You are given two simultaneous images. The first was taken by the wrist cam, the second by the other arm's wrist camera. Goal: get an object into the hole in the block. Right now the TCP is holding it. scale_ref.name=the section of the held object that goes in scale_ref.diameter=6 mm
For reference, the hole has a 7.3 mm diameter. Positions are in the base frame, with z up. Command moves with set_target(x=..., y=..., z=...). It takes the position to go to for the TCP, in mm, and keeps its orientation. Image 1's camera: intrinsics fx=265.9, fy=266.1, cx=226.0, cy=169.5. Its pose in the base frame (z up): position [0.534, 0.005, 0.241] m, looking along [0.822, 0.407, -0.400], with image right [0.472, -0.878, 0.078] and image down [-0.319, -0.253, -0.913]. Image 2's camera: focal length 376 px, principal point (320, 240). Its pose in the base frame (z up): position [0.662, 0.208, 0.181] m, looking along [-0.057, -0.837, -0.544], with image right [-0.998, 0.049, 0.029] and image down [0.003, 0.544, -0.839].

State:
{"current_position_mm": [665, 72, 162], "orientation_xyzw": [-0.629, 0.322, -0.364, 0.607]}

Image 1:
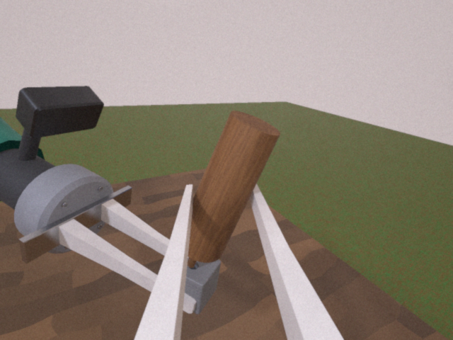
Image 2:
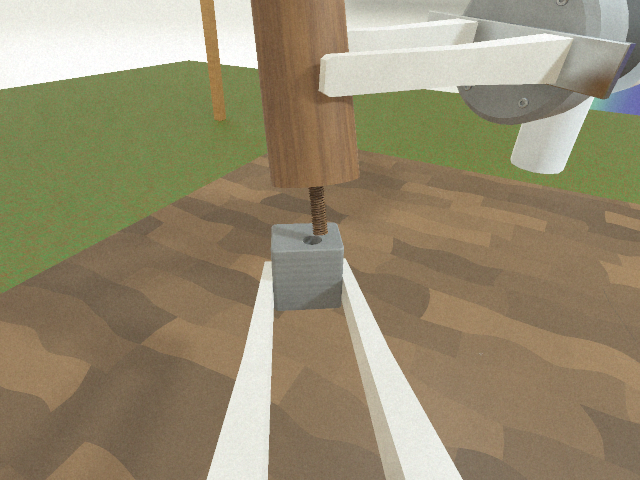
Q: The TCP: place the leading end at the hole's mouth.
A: set_target(x=668, y=72, z=159)
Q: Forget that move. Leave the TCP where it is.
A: set_target(x=665, y=72, z=162)
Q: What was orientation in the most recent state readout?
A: [-0.629, 0.322, -0.364, 0.607]
